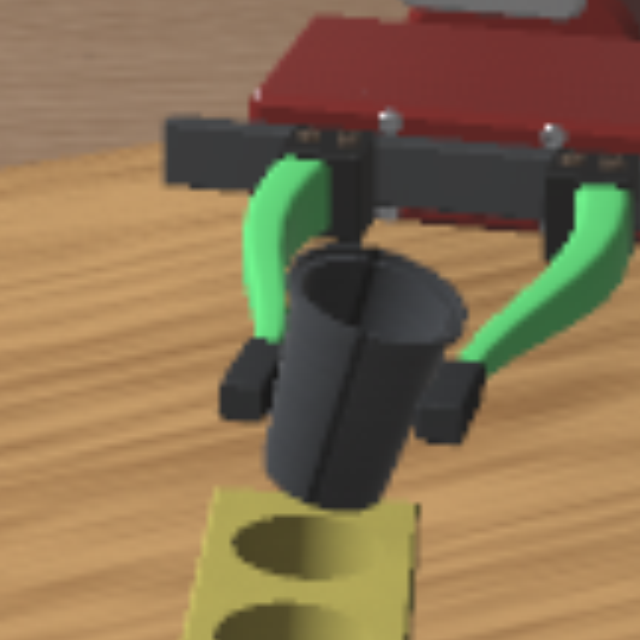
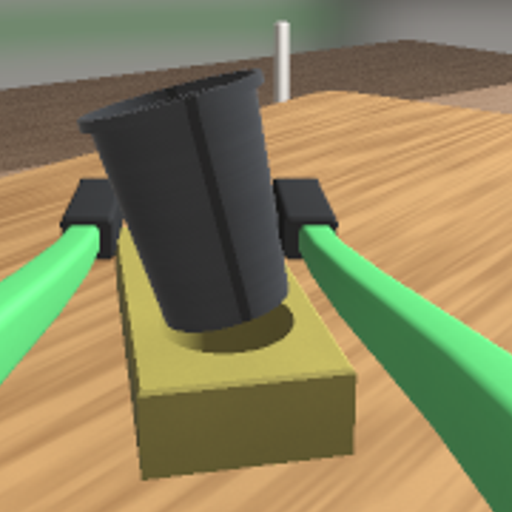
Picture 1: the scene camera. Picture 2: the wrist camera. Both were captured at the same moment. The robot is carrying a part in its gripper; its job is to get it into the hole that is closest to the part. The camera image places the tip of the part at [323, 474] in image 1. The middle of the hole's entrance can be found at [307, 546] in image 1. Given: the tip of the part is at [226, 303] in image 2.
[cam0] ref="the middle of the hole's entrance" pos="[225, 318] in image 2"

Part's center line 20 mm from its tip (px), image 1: [352, 379]

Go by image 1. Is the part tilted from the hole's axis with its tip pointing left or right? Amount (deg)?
12° left

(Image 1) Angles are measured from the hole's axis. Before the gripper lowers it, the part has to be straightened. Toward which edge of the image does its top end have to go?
Left
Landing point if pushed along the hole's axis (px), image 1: [321, 520]
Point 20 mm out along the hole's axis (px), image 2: [223, 220]
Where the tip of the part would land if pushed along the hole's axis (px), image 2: [227, 348]
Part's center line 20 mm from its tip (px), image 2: [196, 195]

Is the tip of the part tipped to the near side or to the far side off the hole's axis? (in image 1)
Far side

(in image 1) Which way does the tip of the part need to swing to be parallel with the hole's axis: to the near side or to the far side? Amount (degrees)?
9° to the near side
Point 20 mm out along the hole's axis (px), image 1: [313, 439]

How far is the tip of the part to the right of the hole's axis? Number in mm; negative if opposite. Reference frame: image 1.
2.1

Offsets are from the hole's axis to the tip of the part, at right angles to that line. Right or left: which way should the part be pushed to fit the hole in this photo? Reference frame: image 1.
It should be pushed to the left.

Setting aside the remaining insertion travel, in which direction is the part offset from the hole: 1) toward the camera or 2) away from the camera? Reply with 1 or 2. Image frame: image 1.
2

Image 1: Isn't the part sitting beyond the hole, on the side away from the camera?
Yes
